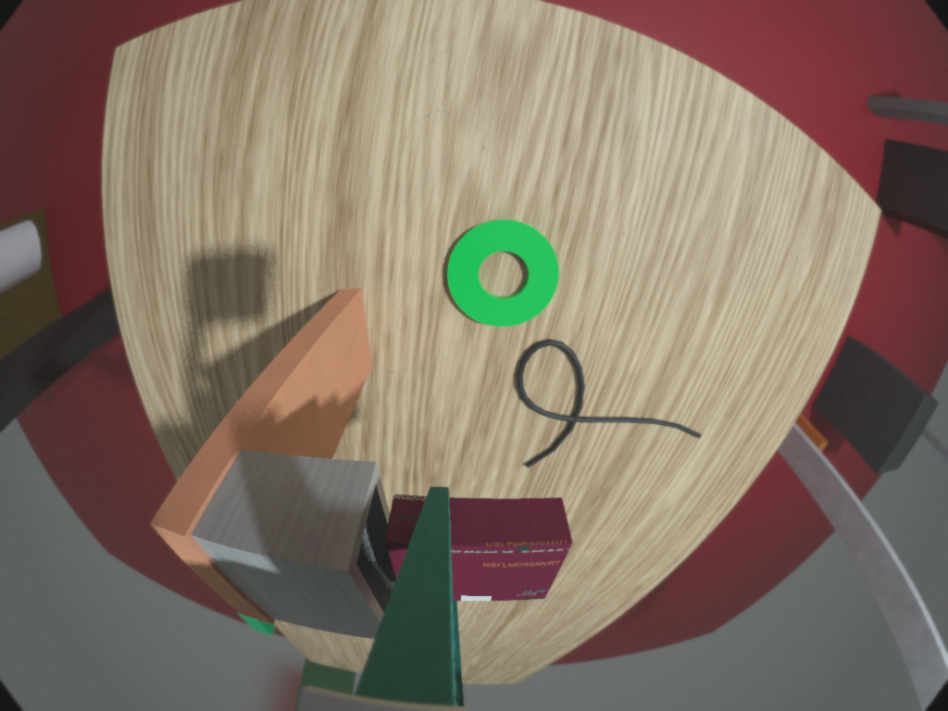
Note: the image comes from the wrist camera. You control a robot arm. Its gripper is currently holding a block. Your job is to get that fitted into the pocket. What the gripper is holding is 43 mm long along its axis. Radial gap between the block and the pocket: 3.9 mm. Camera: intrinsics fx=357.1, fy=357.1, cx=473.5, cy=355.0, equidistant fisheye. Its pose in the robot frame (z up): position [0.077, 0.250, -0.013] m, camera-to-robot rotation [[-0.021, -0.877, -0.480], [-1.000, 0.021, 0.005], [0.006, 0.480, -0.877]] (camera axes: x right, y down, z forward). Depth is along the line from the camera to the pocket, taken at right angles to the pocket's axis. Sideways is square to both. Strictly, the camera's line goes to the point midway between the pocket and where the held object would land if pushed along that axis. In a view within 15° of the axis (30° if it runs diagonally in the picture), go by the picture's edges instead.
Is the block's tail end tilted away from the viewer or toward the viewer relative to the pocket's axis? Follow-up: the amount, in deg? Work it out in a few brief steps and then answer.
If it were straight, the block would be seen about 78° from end-on
It's seen about 81° from end-on
Its tail end leans 81 - 78 = 3° away from the viewer, so its leading end points toward the viewer
So: 3 degrees away

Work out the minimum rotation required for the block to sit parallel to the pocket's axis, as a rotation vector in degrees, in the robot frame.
[0, 0, 3]

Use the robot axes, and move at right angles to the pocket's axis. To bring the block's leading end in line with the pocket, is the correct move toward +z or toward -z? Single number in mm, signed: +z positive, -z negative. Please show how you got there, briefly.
Move toward the bottom of the picture ≈ 4.1 mm, along [-0.48, 0.01, 0.88]
Move away from the viewer ≈ -4.3 mm, along [-0.88, 0.02, -0.48]
z: 4.1 × 0.88 + -4.3 × -0.48 = 5.7 mm
So: 5.7

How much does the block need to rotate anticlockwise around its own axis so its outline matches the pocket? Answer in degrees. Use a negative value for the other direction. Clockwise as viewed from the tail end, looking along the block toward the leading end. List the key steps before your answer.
Across its leading end, its midline runs from [393, 571] to [399, 531]
Matched to the pocket, that would run from [393, 571] to [399, 530]
So it's rolled about 1° clockwise
So: 1

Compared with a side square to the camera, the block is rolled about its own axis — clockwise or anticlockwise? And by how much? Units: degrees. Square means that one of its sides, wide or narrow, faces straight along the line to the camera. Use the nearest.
30 degrees clockwise

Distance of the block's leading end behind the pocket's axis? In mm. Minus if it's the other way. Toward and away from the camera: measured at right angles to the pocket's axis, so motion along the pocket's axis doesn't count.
4.3

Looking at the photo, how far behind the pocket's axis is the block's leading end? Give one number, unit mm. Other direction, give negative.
4.3

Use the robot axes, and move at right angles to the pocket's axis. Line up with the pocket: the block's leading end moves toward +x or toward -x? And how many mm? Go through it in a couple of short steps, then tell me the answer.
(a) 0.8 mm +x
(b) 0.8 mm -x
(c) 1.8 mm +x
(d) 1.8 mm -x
Move toward the bottom of the picture ≈ 4.1 mm, along [-0.48, 0.01, 0.88]
Move away from the viewer ≈ -4.3 mm, along [-0.88, 0.02, -0.48]
x: 4.1 × -0.48 + -4.3 × -0.88 = 1.8 mm
So: c

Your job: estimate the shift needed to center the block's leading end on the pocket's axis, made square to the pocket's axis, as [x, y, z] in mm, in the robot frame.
[1.8, 0.0, 5.6]

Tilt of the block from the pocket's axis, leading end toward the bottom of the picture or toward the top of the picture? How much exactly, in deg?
1 degree up
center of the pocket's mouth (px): [383, 564]
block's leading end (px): [396, 550]
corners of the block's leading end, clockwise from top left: [393, 496], [404, 558], [399, 595], [384, 540]
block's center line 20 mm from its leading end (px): [470, 554]
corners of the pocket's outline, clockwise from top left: [375, 483], [400, 563], [392, 626], [356, 563]
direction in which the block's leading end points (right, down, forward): [-1.00, -0.04, -0.03]
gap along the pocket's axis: 2.4 mm
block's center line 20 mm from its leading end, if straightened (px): [470, 553]
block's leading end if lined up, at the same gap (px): [392, 564]
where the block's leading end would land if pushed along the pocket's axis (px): [387, 550]
